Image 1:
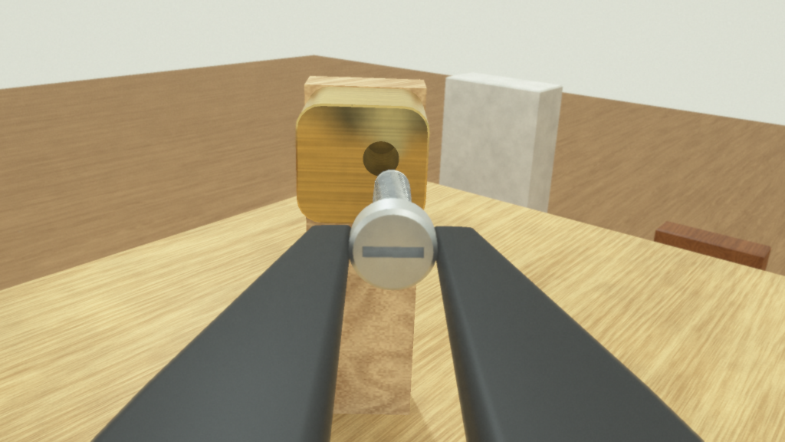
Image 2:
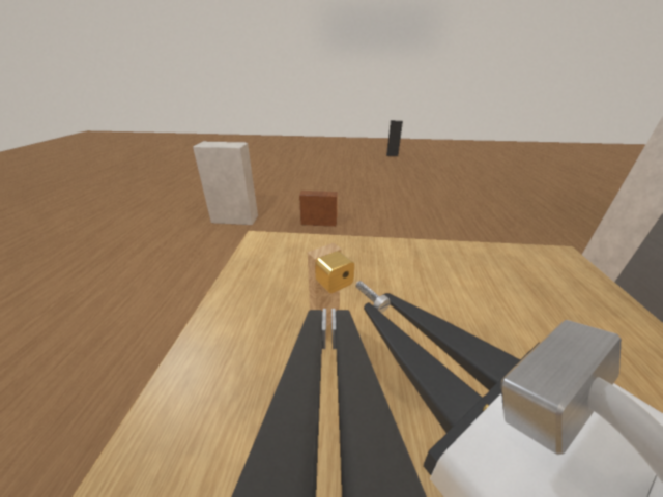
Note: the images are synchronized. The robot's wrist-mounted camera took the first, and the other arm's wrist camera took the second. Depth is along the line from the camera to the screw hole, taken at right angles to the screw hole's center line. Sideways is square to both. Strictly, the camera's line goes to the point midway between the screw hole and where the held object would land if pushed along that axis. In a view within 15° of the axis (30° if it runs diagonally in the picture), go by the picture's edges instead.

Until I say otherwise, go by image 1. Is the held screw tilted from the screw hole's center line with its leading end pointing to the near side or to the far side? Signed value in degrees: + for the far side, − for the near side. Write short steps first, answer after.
Leading end at (391, 186)
30 mm back along its center line: (392, 239)
If it were straight, that would be at (393, 239)
The difference has a component of 0.5 px to the far side
At about 5.24 px/mm, that's 0.5 / 5.24 = 0.1 mm
Its back end leans asin(0.1 / 30) = 0° that way
Final answer: 0
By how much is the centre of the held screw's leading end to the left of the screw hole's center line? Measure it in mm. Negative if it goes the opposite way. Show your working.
Leading end at (391, 186), screw hole at (381, 158)
Gap along the axis ≈ 16.8 mm
Pushed straight in, it lands at (391, 164)
Its miss has a component of 10.0 px right
Scale that way ≈ 4.15 px/mm
Offset = 10.0 / 4.15 = 2.4 mm
Final answer: -2.4
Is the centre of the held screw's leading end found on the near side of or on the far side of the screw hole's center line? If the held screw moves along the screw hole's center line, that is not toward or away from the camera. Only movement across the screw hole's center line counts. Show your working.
Image 1: leading end at (391, 186), screw hole at (381, 158)
Image 2: leading end at (358, 284), screw hole at (345, 274)
Let g be the gap along the axis, d the offset away from image 1's camera, and s the offset to the right in image 1
s ≈ 2.4 mm
In image 1 it looks 5.9 mm out along the axis: 0.27 g + 0.96 d - 0.03 s = 5.9
In image 2 it looks 14.9 mm out along the axis: 0.79 g + 0.49 d + 0.36 s = 14.9
Solving: g = 16.8 mm, d = 1.5 mm
Final answer: far side
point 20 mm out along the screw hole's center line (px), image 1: (380, 184)
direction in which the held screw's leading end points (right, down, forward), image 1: [-0.01, -0.36, 0.93]
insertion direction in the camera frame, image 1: [-0.01, -0.36, 0.93]
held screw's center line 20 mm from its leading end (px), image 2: (372, 296)
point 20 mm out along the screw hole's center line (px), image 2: (358, 285)
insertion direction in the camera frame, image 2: [-0.56, -0.44, 0.70]
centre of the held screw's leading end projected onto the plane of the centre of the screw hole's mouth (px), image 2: (347, 274)
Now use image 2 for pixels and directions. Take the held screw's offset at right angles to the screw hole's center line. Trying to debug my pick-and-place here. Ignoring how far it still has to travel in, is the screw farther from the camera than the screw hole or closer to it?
Farther
